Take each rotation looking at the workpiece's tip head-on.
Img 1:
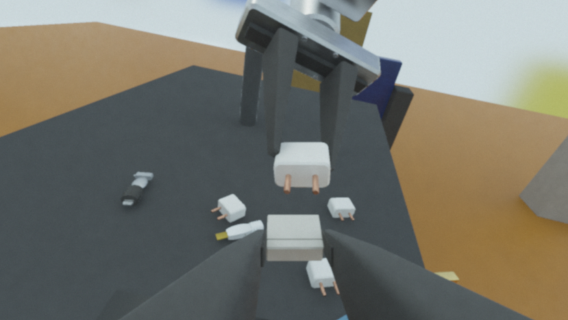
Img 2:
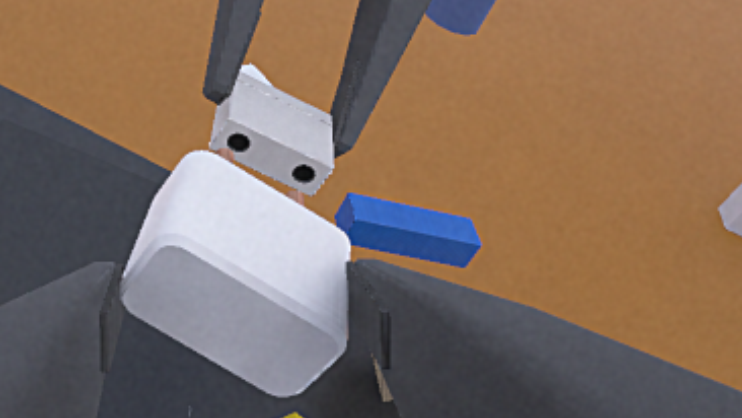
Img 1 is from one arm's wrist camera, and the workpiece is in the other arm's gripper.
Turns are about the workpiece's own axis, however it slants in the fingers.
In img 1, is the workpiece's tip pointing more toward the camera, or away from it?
toward
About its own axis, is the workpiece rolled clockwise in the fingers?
no
